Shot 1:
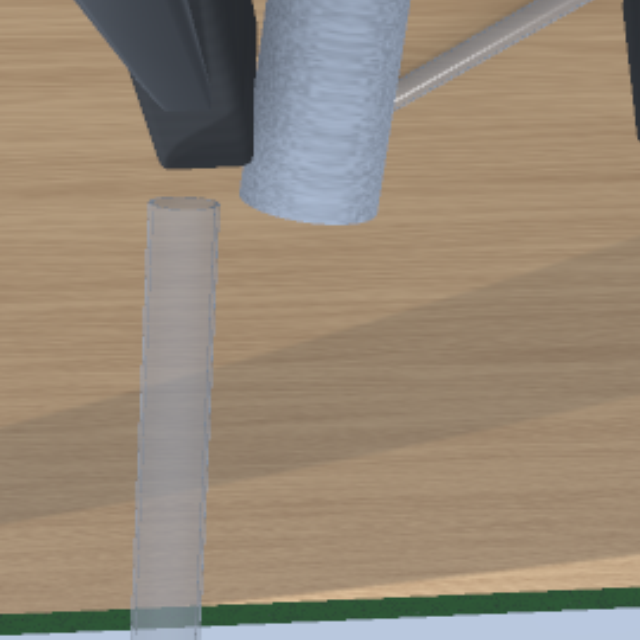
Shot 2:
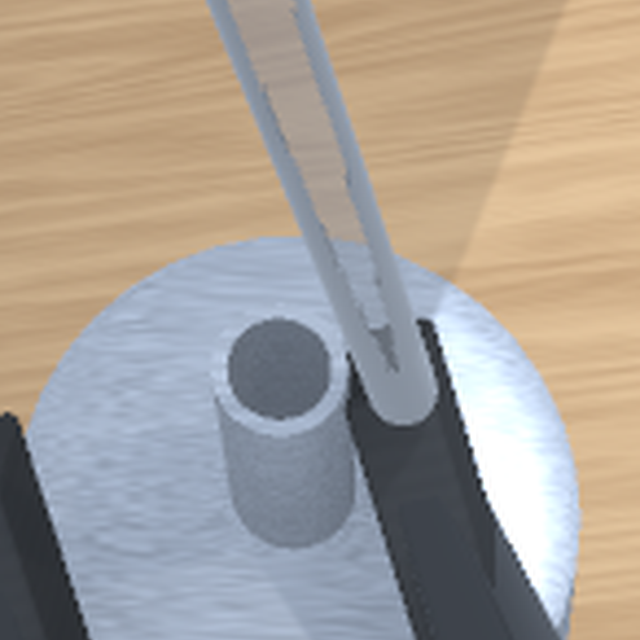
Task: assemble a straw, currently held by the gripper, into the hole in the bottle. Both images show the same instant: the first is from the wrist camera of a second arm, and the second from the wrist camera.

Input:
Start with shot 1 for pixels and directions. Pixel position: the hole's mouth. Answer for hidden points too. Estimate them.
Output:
(308, 202)
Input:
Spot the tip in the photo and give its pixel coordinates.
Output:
(184, 203)
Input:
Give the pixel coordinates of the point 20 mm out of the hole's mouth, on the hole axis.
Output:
(274, 430)
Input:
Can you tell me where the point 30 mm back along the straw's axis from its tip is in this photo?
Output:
(168, 566)
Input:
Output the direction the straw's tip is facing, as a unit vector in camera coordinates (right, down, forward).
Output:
[0.06, -0.99, -0.11]
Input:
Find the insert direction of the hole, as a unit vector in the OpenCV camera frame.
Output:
[0.15, -0.97, -0.20]
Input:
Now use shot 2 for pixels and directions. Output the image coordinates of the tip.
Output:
(402, 390)
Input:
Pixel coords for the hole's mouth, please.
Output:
(279, 368)
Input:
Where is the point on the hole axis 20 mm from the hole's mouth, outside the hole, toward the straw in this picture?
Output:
(269, 279)
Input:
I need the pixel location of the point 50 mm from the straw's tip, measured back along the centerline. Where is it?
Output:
(339, 217)
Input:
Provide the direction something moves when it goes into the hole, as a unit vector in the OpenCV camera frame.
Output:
[0.11, 0.54, 0.83]
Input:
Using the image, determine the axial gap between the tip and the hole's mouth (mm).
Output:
0.5 mm
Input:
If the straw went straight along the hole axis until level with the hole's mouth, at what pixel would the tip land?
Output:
(403, 392)
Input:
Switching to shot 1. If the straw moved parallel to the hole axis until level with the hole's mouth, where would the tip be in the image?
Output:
(185, 197)
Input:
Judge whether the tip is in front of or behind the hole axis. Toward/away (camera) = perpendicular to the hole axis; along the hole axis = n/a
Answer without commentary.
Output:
in front
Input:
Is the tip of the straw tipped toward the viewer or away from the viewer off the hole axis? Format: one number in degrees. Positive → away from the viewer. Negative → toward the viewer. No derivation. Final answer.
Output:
5
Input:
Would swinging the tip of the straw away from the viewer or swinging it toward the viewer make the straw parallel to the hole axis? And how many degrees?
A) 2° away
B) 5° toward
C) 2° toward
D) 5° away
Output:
B
